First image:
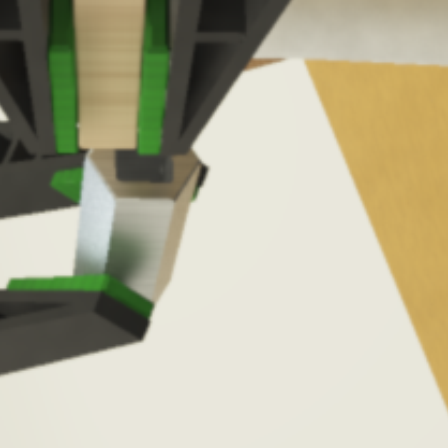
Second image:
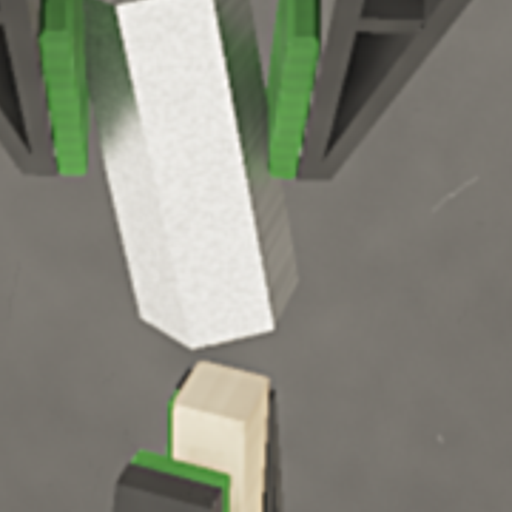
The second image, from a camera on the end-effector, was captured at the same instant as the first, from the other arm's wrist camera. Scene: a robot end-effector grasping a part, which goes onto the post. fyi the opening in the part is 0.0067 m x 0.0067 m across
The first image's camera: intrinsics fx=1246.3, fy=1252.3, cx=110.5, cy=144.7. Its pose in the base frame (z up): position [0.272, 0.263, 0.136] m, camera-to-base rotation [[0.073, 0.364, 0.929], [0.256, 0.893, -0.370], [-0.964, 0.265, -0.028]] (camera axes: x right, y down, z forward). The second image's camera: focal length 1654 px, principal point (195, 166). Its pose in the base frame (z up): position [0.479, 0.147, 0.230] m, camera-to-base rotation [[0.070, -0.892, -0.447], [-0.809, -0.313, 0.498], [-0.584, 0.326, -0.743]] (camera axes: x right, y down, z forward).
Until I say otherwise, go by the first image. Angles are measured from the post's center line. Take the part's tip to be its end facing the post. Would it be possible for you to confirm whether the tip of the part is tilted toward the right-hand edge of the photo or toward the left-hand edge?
It is tilted toward the right-hand edge.
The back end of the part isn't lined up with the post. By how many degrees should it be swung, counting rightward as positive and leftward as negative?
+3.6°
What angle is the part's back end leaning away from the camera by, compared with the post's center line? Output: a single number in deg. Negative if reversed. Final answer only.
-10.6
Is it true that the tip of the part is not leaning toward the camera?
Yes
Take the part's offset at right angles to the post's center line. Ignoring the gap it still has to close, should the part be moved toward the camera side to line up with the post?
No
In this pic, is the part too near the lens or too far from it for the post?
Too near
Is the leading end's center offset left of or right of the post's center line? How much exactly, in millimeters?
Right, 4.3 mm
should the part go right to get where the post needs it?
no
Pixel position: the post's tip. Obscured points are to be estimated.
(108, 122)
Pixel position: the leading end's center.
(144, 157)
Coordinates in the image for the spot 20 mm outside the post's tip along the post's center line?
(107, 185)
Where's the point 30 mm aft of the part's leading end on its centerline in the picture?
(122, 275)
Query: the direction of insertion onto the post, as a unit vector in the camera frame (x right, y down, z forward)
[0.01, -0.38, -0.92]
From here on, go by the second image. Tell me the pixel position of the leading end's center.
(220, 301)
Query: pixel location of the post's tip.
(222, 391)
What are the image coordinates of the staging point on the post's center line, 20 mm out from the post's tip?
(229, 185)
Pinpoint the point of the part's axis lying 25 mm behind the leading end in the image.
(167, 37)
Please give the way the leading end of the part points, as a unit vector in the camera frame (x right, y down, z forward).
[0.17, 0.85, 0.50]
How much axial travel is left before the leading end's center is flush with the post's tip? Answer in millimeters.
5.9 mm
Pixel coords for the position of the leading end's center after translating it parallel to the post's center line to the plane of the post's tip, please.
(218, 357)
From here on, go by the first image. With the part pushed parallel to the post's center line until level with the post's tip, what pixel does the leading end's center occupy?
(145, 137)
